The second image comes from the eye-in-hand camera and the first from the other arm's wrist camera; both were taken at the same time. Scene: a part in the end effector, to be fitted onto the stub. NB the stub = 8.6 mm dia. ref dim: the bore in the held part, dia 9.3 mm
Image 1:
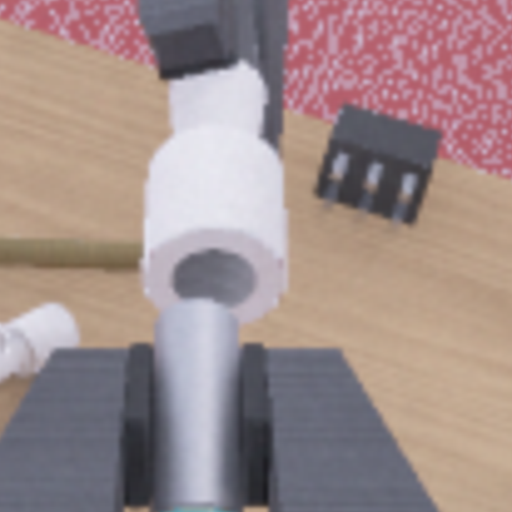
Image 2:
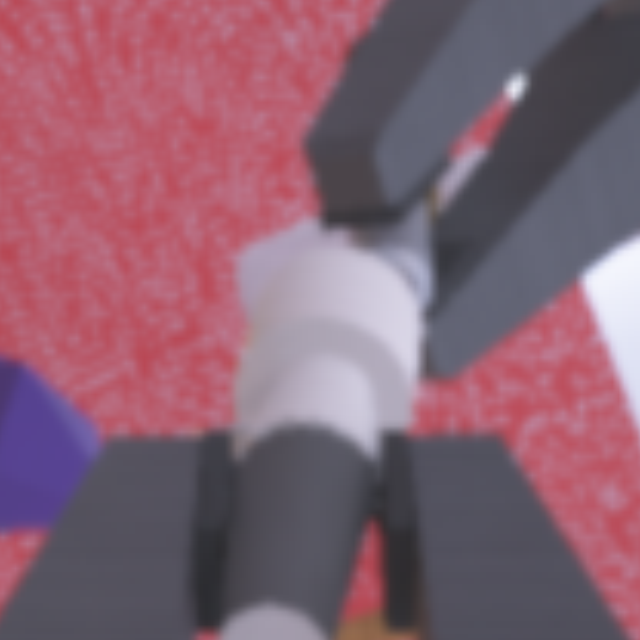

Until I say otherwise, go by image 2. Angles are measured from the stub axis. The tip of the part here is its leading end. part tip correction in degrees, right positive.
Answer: -3
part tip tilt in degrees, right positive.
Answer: 3
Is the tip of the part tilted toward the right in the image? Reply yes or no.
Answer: yes
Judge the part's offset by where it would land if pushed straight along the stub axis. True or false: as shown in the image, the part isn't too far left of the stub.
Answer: False
